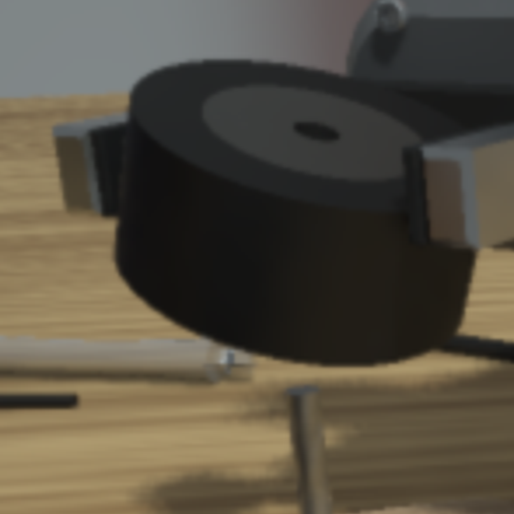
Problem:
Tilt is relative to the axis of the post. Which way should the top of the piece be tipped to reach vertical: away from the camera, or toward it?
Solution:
away
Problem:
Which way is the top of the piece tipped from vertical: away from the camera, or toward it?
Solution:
toward
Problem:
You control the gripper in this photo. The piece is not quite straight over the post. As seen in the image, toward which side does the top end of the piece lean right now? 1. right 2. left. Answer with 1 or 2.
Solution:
1
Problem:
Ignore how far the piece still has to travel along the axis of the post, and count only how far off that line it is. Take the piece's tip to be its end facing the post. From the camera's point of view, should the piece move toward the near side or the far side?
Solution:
Toward the near side.
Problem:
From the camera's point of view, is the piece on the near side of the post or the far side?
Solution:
The far side.
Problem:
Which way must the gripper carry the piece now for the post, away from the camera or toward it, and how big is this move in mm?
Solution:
Toward the camera, 7.2 mm.
